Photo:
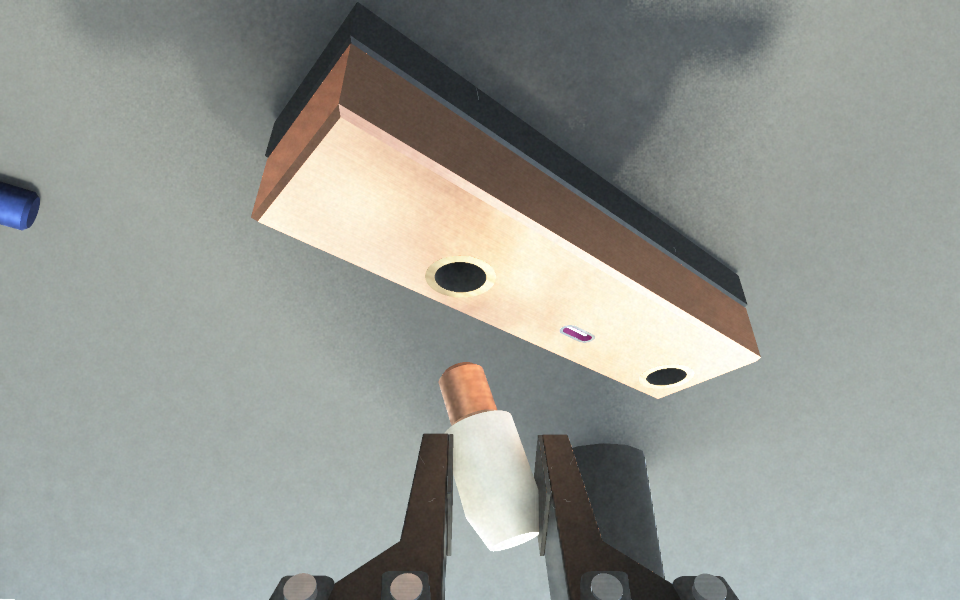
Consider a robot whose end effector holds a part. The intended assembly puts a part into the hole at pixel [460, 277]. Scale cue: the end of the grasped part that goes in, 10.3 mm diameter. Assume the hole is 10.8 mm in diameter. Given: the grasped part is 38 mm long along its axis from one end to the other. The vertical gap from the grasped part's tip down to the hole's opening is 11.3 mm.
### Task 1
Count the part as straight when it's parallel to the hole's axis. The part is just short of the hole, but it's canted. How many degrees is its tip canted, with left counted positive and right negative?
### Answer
+17°
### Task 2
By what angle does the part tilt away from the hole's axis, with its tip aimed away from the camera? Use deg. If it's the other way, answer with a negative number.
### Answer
0
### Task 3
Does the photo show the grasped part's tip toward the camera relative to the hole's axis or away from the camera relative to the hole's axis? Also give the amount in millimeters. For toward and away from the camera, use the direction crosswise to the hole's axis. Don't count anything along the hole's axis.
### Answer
19.7 mm away
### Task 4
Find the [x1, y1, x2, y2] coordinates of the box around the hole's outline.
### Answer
[434, 261, 486, 292]
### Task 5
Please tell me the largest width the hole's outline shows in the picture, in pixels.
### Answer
52
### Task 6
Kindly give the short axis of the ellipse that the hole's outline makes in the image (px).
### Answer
30
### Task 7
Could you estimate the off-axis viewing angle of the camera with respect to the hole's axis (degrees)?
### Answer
54
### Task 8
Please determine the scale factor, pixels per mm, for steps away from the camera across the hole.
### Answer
2.8
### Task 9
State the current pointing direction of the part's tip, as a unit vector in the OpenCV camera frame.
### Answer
[-0.30, -0.80, 0.52]
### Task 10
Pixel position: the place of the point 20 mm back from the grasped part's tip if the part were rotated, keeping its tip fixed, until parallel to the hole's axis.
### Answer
[457, 458]
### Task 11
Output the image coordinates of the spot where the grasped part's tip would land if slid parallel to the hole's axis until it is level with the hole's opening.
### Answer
[459, 327]
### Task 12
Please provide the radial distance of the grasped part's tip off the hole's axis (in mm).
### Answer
19.7
